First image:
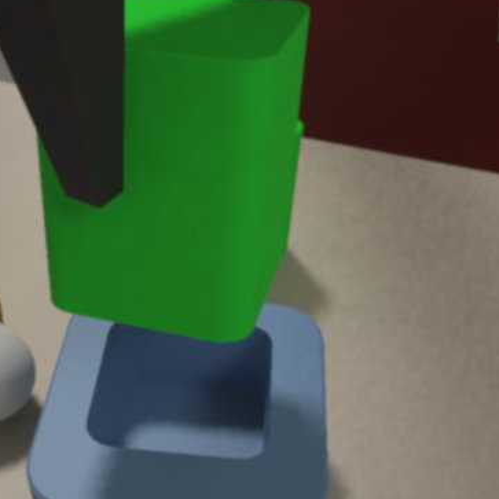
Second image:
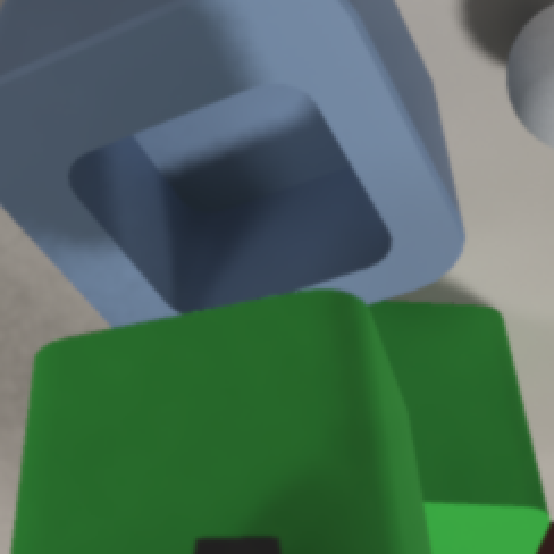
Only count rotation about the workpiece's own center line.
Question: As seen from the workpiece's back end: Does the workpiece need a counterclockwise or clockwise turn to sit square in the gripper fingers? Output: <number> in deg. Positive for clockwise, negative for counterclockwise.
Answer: +17
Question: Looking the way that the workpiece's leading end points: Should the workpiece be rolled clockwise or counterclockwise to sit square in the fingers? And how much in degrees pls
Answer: clockwise, 17 degrees
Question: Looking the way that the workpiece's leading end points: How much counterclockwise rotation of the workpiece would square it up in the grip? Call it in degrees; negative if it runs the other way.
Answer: -17
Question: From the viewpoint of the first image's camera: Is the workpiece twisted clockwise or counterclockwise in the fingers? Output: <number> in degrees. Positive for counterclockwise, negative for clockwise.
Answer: +17
